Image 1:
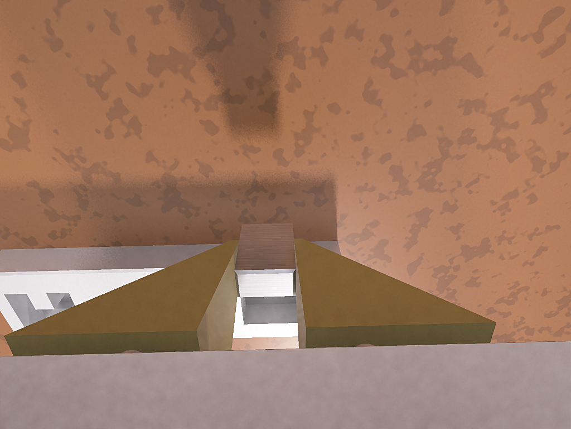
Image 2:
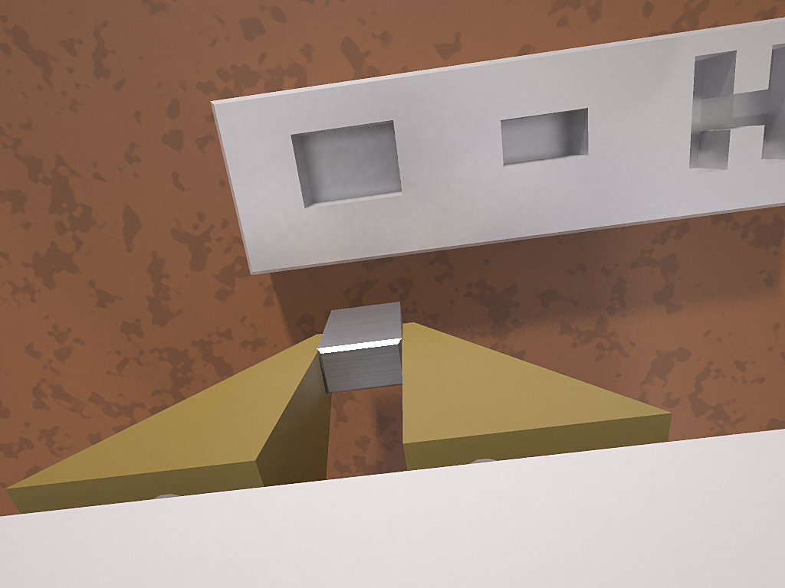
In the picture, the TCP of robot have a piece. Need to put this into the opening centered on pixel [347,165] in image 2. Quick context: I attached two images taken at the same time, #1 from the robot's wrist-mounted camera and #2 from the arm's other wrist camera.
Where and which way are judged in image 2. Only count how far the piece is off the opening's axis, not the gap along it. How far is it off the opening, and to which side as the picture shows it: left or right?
4 mm to the right
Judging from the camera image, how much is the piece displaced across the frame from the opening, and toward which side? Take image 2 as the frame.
4 mm toward the right
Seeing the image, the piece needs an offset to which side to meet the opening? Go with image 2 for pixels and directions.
The left
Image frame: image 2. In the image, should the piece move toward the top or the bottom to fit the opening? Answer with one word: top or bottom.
top
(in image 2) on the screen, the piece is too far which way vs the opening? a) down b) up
a
